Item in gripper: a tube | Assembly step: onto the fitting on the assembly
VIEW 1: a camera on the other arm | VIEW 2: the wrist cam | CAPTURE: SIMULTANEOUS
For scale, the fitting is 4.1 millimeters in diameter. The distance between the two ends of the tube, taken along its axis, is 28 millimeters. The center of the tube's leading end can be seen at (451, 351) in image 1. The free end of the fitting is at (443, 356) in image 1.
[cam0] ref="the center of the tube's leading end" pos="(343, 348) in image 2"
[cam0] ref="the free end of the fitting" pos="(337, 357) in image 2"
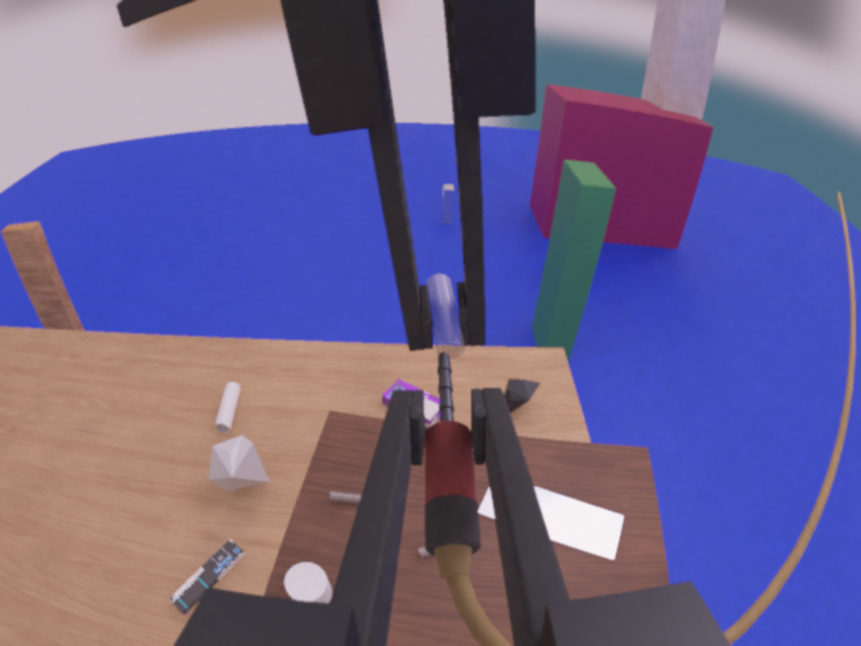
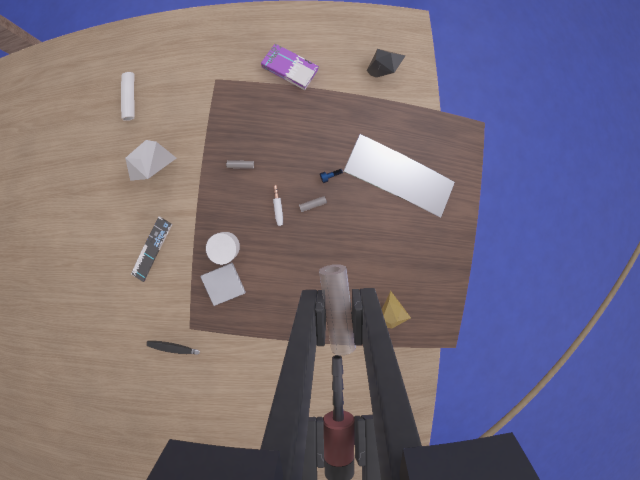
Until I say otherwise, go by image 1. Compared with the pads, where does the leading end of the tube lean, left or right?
right
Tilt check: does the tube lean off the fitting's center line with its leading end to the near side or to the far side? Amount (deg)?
7° to the far side
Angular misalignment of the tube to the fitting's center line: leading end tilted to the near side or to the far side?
far side
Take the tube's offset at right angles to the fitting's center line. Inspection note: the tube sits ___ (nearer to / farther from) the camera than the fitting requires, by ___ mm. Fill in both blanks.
Farther from, 1.0 mm
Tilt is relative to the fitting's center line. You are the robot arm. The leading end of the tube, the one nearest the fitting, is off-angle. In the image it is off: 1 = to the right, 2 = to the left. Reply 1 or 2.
1
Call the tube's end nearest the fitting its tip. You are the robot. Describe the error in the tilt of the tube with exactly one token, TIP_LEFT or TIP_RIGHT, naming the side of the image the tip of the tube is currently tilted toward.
TIP_RIGHT
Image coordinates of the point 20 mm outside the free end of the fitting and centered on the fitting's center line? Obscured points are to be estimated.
(441, 309)
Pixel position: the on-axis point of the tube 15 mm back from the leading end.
(443, 313)
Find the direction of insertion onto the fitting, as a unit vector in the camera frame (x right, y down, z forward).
[0.02, 0.68, -0.73]
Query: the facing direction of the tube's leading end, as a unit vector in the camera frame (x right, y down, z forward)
[0.13, 0.76, -0.64]
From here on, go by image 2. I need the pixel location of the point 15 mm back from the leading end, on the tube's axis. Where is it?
(338, 309)
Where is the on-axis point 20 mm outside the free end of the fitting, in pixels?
(335, 300)
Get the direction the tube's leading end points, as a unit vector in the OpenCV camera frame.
[0.14, 0.95, 0.27]
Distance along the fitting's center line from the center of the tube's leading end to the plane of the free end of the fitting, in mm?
2.6 mm
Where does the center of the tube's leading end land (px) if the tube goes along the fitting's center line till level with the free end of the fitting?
(343, 355)
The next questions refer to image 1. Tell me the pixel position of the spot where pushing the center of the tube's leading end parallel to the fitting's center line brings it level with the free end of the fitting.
(451, 357)
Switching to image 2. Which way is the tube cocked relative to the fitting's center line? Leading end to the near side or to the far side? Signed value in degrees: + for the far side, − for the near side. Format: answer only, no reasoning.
7
